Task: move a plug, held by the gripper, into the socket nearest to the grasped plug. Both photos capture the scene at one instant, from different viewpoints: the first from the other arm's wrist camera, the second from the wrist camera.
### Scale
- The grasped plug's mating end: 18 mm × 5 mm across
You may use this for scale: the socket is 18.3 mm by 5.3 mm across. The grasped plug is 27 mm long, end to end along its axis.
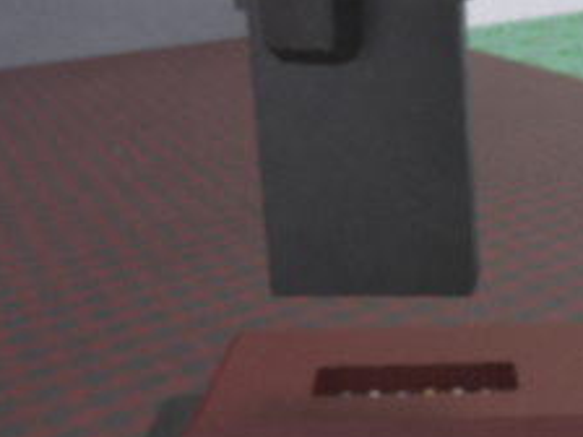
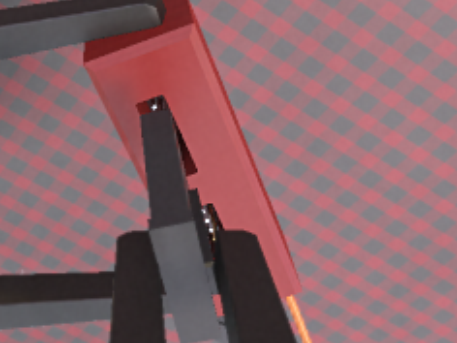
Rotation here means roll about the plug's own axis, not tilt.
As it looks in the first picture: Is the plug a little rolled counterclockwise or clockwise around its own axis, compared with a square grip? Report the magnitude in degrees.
12.7° counterclockwise
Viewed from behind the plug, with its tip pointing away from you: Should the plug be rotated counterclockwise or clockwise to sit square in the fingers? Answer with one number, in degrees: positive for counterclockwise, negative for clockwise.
-12.7
